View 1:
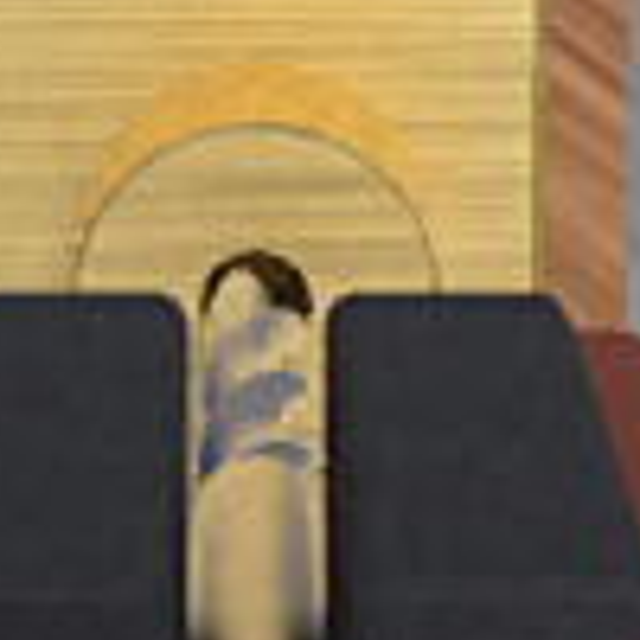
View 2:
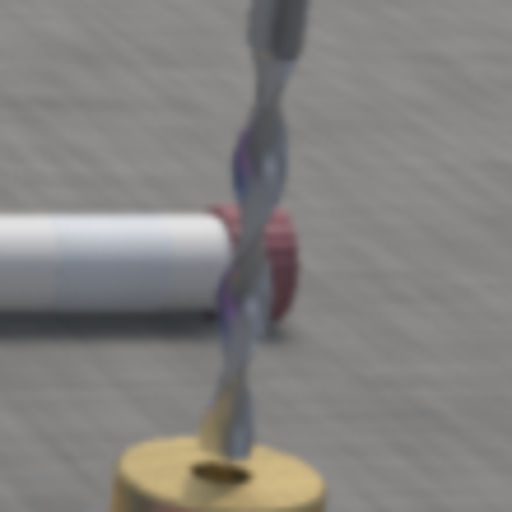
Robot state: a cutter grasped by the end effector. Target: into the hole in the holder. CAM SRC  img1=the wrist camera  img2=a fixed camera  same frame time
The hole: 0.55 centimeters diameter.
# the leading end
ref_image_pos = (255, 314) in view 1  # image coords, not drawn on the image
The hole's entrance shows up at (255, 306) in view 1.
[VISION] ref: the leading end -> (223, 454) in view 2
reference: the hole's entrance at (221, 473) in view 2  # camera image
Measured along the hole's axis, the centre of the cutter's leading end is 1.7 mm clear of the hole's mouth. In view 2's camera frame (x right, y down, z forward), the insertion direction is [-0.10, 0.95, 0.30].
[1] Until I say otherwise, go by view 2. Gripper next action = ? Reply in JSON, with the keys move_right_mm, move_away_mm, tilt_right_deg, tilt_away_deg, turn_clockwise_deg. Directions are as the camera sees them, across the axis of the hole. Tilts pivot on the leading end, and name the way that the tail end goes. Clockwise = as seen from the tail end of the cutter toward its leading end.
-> {"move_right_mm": 0.0, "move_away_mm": 0.0, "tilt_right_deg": 0, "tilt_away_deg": 0, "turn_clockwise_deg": 0}
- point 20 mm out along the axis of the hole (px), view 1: (255, 407)
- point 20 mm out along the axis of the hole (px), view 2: (249, 246)
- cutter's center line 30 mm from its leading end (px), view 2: (266, 109)
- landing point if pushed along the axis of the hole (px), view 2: (221, 473)
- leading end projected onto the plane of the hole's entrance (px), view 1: (256, 306)
